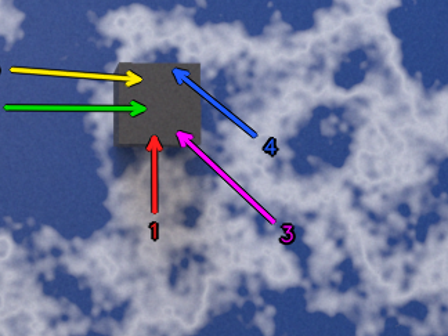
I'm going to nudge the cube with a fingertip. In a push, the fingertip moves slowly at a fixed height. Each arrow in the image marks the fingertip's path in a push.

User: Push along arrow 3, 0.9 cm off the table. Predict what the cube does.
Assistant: It slides along with almost no turn.
